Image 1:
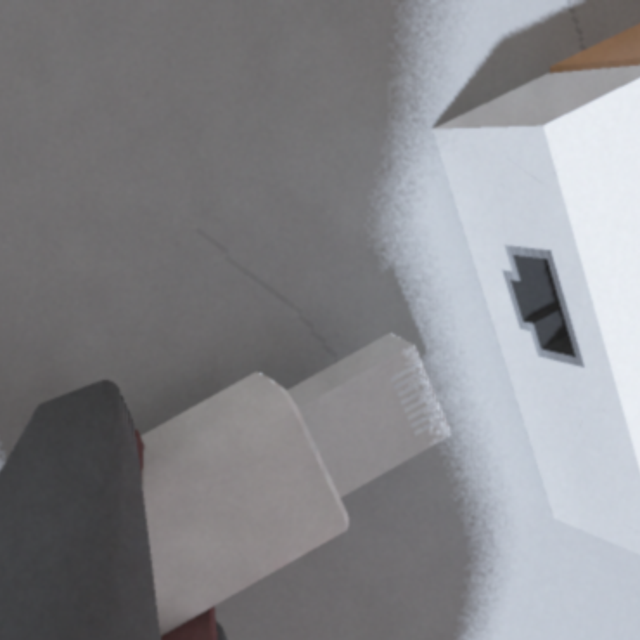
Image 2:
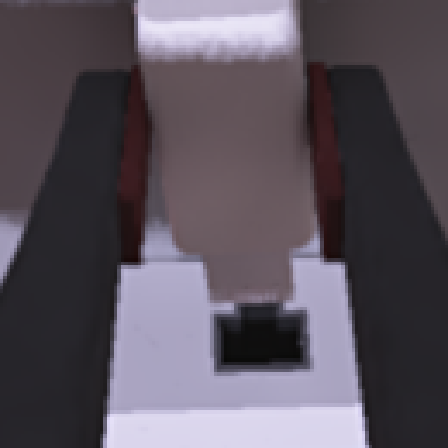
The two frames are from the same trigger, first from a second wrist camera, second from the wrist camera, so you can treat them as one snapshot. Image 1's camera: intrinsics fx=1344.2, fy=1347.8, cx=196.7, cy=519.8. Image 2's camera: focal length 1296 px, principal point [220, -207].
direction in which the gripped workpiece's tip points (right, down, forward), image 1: [0.87, -0.49, 0.07]
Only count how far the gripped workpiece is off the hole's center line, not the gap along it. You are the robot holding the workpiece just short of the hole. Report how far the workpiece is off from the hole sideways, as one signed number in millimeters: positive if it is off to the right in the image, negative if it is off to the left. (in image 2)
-1 mm
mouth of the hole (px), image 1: [544, 305]
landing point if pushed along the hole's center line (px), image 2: [252, 341]
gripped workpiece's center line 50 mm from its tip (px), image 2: [219, 23]
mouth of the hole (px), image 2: [261, 341]
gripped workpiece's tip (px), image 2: [252, 282]
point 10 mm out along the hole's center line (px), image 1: [472, 343]
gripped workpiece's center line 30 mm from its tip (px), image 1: [188, 514]
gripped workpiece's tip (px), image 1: [421, 382]
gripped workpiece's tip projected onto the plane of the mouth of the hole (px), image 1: [547, 316]
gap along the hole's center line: 17 mm
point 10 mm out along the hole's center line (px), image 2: [261, 307]
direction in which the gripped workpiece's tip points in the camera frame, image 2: [0.09, 0.81, 0.57]
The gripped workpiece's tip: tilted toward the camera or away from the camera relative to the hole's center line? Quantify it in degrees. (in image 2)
toward, 6.2°
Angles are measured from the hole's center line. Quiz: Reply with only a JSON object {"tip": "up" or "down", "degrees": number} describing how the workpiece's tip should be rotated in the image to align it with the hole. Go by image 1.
{"tip": "down", "degrees": 1.6}
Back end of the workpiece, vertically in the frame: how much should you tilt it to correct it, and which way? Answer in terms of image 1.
1.6°, up
